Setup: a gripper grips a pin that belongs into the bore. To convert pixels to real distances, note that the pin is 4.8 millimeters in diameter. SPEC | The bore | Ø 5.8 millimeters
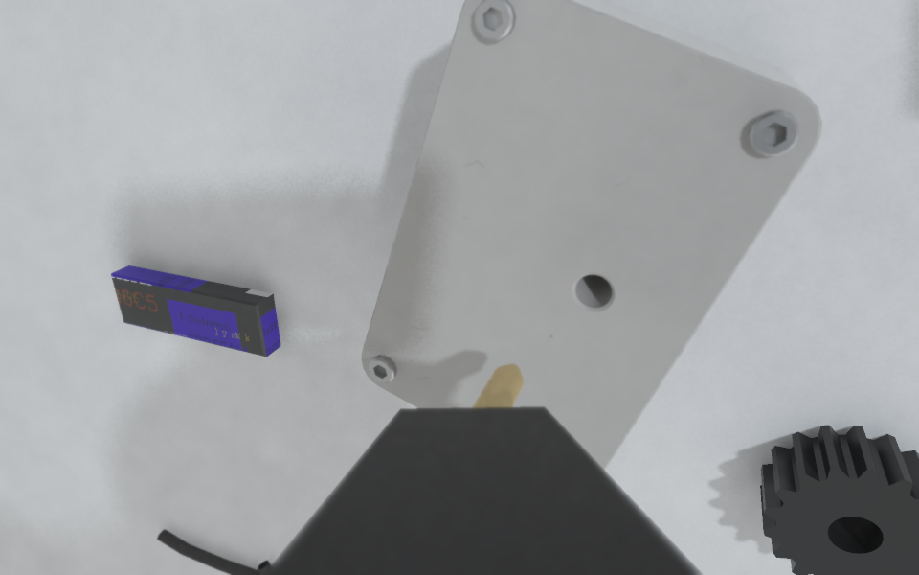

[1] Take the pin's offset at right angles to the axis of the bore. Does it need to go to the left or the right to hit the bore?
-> right
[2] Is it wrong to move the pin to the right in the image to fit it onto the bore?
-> No
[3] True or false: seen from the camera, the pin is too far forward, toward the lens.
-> False
